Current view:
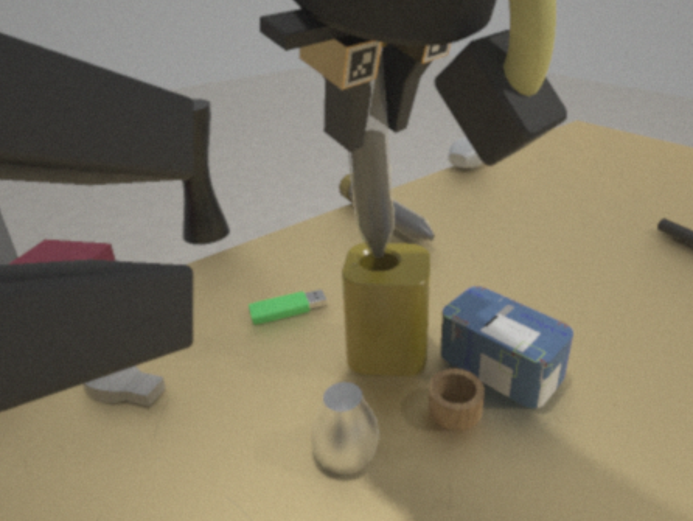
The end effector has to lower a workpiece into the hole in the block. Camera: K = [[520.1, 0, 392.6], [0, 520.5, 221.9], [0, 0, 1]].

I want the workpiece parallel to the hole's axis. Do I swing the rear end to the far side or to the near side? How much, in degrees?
2.6 degrees to the far side

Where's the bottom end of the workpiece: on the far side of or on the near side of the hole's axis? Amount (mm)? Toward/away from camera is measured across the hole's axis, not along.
0.2 mm to the near side

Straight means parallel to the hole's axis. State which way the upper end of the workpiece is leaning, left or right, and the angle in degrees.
Left, 3.8 degrees

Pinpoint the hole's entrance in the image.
(379, 259)

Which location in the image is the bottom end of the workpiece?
(378, 255)

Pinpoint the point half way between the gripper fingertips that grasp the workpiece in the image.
(366, 129)

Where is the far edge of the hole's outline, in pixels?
(378, 249)

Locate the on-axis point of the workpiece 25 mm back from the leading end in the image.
(374, 214)

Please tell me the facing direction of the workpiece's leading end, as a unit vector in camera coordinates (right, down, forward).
[0.06, 0.86, 0.50]

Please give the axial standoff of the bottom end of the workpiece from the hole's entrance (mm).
2.2

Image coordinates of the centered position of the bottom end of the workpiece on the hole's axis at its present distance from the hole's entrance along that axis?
(378, 255)

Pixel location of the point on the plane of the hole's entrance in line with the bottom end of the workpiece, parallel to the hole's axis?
(378, 259)
